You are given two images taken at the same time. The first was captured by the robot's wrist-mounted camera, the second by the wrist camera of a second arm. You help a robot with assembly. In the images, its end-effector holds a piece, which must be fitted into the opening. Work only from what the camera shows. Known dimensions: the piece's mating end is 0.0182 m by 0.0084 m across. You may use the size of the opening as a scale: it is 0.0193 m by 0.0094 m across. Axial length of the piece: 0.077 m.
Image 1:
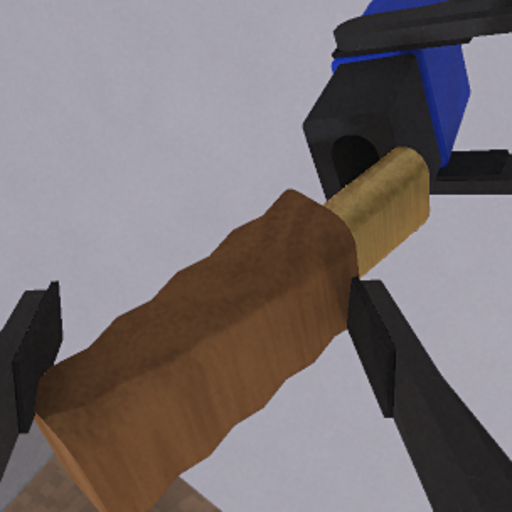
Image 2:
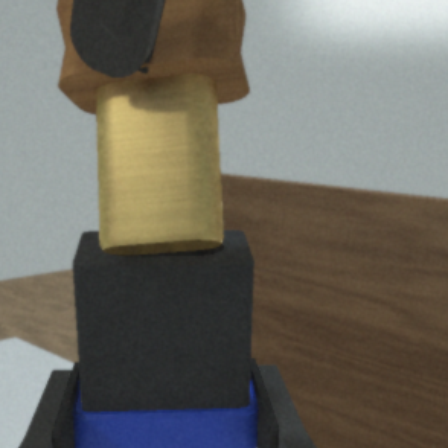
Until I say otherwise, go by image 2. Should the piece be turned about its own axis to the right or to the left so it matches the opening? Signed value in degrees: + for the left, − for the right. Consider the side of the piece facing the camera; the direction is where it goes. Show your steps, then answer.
Across its leading end, its midline runs from (105, 252) to (219, 243)
Matched to the opening, that would run from (102, 249) to (220, 245)
So it's rolled about 15° to the left
Answer: -15

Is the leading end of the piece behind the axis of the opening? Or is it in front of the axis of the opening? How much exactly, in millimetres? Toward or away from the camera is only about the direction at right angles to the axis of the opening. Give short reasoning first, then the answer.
Image 2: leading end at (161, 247), opening at (163, 246)
Image 1: leading end at (412, 184), opening at (361, 177)
Let g be the gap along the axis, d the offset away from image 2's camera, and s the offset to the right in image 2
s ≈ -0.3 mm
In image 2 it looks -0.2 mm out along the axis: 0.95 g + 0.31 d = -0.2
In image 1 it looks 9.2 mm across the axis (right is positive): -0.82 d - 0.58 s = 9.2
Solving: g = 3.4 mm, d = -11.0 mm
Answer: 11.0 mm in front

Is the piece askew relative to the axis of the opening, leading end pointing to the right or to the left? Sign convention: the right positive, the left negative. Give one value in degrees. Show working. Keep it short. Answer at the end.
Leading end at (161, 247)
20 mm back along its center line: (157, 114)
If it were straight, that would be at (159, 106)
The difference has a component of 2.8 px to the left
At about 7.11 px/mm, that's 2.8 / 7.11 = 0.4 mm
Its rear end leans asin(0.4 / 20) = 1° that way, so its leading end points to the right
Answer: 1

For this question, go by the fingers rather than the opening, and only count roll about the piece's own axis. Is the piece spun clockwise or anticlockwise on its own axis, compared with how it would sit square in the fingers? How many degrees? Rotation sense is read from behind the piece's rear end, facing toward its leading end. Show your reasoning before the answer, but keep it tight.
Across its leading end, its midline runs from (105, 252) to (219, 243)
Square in the fingers, that would run from (113, 254) to (213, 240)
So it's rolled about 17° anticlockwise
Answer: 17° anticlockwise

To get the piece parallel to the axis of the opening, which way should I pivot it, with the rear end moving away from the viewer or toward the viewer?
Toward

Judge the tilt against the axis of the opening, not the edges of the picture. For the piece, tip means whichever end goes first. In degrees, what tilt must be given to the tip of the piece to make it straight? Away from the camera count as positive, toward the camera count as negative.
+29°
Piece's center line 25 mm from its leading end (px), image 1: (319, 261)
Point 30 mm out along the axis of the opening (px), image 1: (316, 274)
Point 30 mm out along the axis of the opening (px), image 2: (160, 49)
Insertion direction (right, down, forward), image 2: [-0.02, 0.92, 0.38]
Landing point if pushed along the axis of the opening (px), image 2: (162, 270)
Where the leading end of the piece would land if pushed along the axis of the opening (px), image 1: (416, 174)
